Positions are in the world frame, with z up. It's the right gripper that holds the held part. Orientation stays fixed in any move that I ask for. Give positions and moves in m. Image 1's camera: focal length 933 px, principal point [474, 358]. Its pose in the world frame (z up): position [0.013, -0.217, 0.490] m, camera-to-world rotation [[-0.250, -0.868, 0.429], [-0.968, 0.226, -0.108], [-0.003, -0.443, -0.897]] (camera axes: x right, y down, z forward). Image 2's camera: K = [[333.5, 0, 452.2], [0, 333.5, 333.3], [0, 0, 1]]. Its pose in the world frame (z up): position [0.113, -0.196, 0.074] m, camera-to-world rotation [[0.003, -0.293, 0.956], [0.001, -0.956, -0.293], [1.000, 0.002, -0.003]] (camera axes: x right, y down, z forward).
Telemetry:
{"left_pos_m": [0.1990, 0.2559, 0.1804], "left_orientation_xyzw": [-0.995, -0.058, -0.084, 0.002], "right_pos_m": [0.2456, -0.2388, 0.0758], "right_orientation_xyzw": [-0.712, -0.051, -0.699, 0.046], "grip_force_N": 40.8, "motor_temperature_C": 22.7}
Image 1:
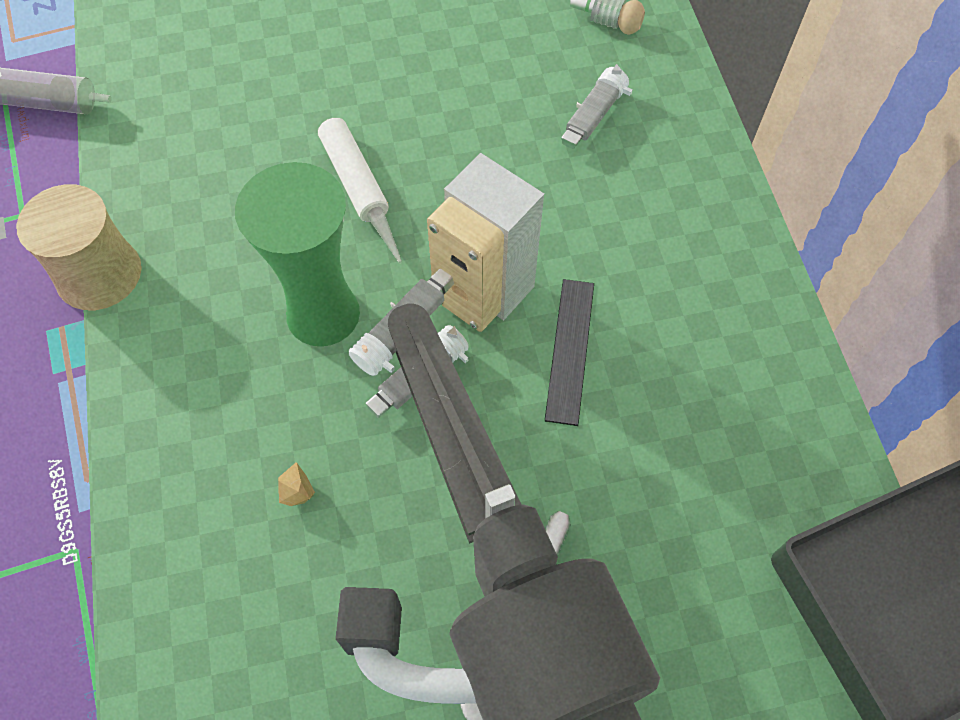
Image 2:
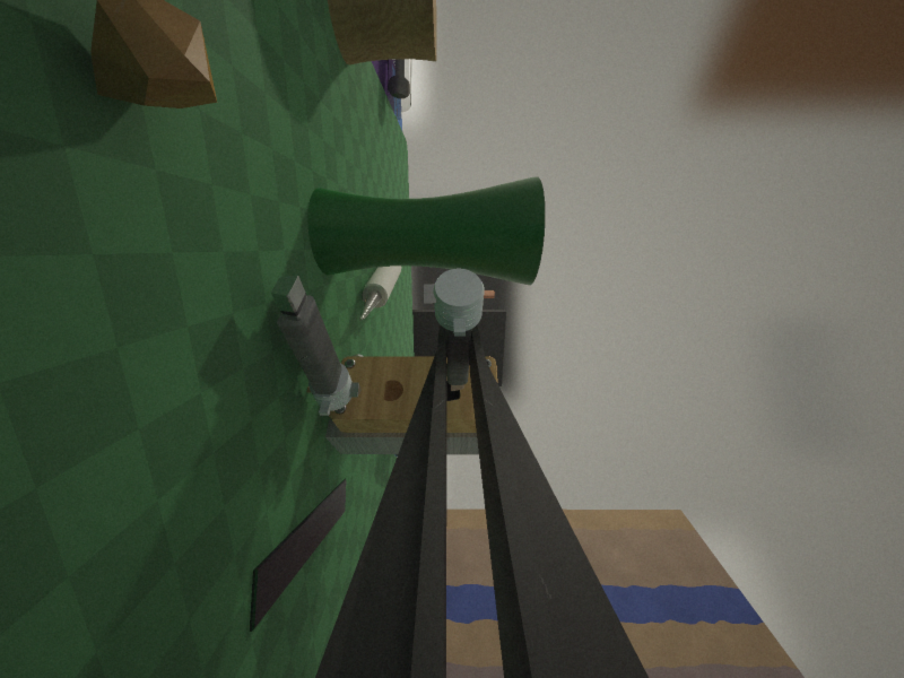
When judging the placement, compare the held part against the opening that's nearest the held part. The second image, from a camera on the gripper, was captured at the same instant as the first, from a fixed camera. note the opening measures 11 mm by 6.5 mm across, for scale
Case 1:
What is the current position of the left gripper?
[0.1990, 0.2559, 0.1804]
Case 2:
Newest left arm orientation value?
[-0.995, -0.058, -0.084, 0.002]
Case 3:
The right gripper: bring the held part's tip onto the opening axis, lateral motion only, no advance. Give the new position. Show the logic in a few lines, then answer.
Now at [0.2456, -0.2388, 0.0758]
Move by [0.0006, 0.0004, -0.0021]
x: 0.2456 + 0.0006 = 0.2462
y: -0.2388 + 0.0004 = -0.2384
z: 0.0758 - 0.0021 = 0.0737
Final answer: [0.2462, -0.2384, 0.0737]
